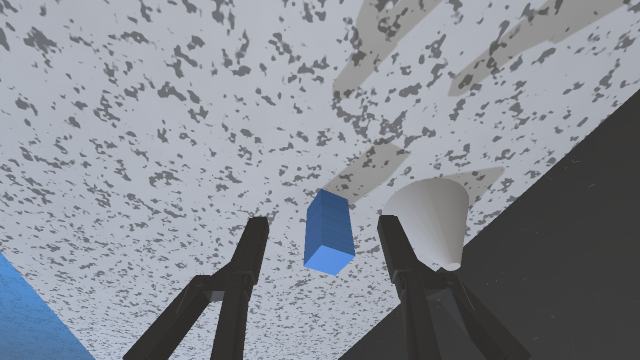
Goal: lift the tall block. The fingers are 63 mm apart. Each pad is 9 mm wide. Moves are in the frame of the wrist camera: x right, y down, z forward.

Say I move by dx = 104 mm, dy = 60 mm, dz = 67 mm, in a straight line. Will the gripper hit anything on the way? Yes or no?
Yes

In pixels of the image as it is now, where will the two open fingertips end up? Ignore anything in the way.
(405, 277) and (477, 276)
